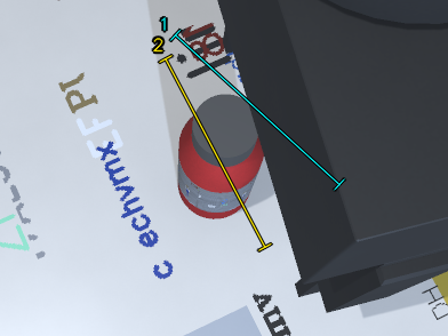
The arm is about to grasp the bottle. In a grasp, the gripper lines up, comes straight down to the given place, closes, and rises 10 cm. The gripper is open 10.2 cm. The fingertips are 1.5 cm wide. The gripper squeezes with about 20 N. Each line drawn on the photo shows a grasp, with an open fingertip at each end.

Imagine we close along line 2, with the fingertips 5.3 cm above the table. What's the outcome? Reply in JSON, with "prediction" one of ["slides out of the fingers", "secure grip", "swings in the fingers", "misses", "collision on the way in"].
{"prediction": "secure grip"}
